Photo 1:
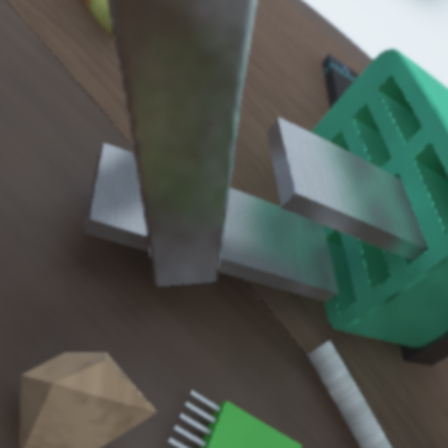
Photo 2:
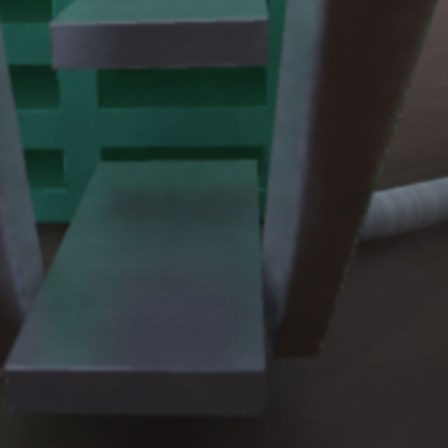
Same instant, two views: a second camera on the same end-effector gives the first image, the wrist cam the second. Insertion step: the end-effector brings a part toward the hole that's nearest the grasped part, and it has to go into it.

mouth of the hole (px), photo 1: (339, 268)
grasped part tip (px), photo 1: (325, 261)
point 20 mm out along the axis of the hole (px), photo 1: (293, 253)
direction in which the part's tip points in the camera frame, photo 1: [0.90, 0.28, 0.34]
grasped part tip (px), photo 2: (177, 176)
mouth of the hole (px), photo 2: (183, 168)
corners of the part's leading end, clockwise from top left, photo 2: (99, 161), (257, 159), (256, 191), (101, 192)
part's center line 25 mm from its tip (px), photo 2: (168, 224)
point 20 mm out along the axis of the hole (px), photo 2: (176, 203)
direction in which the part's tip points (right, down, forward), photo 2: [0.09, -0.45, 0.89]
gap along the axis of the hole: 6.8 mm
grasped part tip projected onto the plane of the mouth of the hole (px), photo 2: (180, 165)
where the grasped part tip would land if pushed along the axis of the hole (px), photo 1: (339, 266)
